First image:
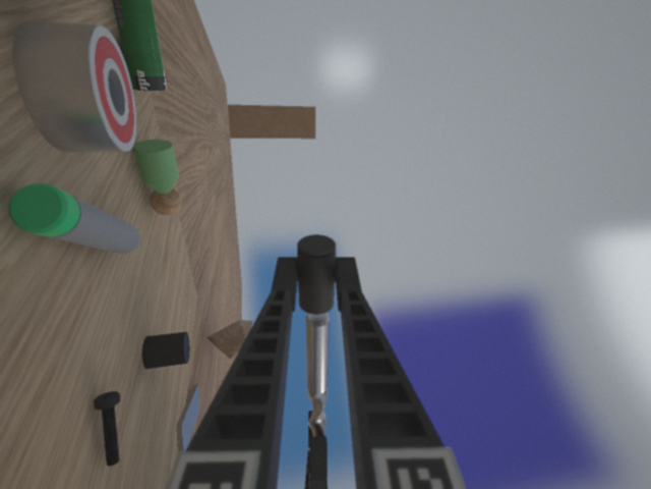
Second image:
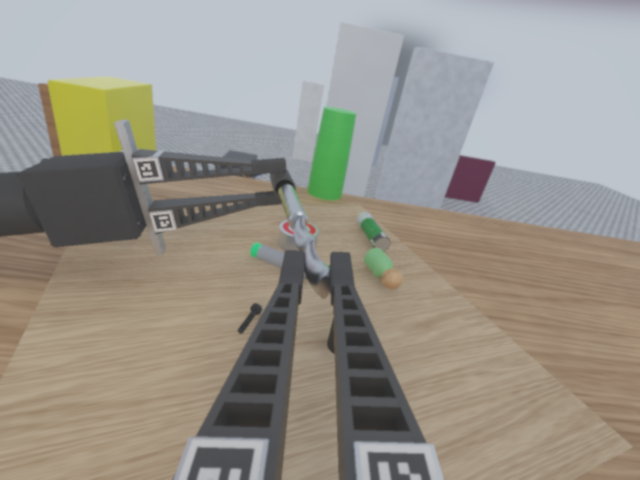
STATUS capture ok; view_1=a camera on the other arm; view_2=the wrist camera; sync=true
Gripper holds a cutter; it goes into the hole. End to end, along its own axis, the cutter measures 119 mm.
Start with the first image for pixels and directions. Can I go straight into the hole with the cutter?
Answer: Yes. It's lined up and straight, so guide it straight in.
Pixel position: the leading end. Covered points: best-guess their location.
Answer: [317, 316]
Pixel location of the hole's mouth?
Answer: [316, 302]
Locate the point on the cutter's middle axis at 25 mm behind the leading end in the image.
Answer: [317, 351]
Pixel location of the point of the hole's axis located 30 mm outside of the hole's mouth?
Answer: [316, 346]
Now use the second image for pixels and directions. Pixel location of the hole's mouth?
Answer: [284, 188]
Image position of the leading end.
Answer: [286, 191]
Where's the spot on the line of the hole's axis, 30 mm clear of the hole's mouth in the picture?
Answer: [290, 203]
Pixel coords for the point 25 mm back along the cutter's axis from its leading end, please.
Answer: [291, 204]
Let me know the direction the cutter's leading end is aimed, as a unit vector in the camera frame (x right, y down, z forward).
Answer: [-0.22, -0.46, 0.86]
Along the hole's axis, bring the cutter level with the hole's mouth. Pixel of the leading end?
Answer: [284, 187]
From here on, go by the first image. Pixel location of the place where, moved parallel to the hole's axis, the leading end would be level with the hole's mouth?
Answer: [317, 302]
